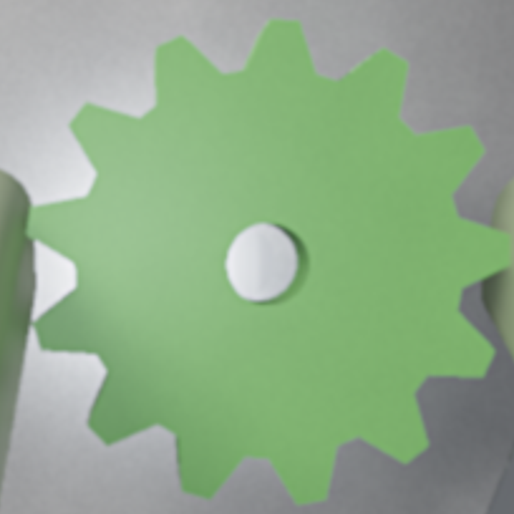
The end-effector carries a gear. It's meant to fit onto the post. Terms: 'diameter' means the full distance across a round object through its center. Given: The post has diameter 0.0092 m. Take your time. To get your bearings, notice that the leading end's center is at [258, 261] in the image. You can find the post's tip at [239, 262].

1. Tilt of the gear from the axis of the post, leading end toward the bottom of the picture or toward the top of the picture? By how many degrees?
2° up

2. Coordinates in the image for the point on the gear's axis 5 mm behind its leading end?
[263, 263]

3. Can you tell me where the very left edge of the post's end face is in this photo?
[203, 262]

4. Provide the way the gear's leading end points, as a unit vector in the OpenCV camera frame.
[-0.02, -0.03, 1.00]

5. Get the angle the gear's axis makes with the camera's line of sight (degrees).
8

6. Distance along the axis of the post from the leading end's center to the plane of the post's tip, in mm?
Can't tell exactly from nearly end-on: roughly 0 to 7 mm. A look from the side would help.

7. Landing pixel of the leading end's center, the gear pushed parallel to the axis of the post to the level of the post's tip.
[256, 261]
